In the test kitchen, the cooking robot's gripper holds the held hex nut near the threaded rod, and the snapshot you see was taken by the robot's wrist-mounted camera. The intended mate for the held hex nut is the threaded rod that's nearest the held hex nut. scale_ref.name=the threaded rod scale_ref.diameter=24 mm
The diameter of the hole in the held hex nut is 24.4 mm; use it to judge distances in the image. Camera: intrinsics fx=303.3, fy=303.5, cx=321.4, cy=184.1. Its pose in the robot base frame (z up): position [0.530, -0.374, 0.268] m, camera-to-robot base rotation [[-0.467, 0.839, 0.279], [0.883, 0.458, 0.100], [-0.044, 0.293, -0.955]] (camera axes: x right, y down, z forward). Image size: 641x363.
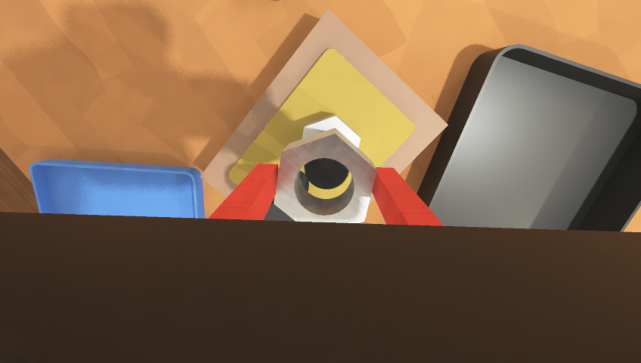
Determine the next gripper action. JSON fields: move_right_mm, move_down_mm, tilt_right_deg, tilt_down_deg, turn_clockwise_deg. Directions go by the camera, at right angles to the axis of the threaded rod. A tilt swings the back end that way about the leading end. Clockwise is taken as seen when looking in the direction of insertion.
{"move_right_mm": 0.1, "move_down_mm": 0.0, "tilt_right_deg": 0, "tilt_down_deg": 0, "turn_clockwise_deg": 0}
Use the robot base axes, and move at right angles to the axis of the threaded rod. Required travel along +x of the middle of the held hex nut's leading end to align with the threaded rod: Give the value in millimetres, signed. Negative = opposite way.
0.0
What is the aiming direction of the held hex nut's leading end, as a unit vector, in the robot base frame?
[0.00, 0.00, -1.00]
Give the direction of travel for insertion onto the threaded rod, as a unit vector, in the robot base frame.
[0.00, 0.00, -1.00]
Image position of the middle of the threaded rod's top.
(326, 168)
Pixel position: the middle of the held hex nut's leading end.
(325, 174)
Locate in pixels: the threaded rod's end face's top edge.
(326, 147)
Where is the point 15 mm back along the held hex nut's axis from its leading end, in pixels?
(324, 183)
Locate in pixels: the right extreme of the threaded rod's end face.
(348, 168)
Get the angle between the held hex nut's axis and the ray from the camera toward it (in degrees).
15°
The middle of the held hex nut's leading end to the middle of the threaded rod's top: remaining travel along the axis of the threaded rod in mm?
Unclear from nearly end-on: probably 6 to 22 mm. A side view would help.
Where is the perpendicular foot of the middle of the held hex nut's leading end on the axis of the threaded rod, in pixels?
(325, 174)
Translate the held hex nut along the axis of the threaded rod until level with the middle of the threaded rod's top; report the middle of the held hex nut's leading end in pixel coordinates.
(326, 168)
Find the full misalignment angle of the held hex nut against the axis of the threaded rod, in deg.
0°
